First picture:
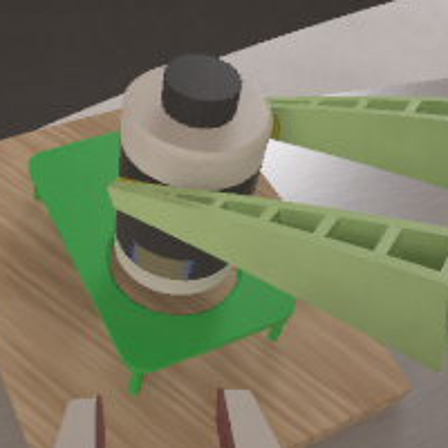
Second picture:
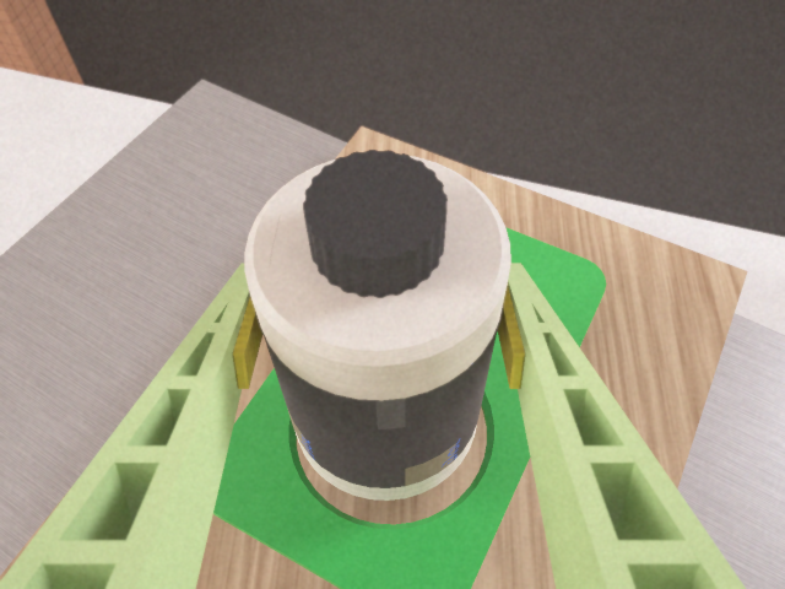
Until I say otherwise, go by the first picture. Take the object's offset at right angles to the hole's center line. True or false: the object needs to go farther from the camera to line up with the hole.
True
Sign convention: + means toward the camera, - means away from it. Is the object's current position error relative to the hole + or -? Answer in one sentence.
The error is +.
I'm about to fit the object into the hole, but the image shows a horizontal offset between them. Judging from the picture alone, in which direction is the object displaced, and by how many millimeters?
Left, 1 mm.
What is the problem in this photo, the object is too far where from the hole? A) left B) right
A
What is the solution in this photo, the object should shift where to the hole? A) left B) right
B
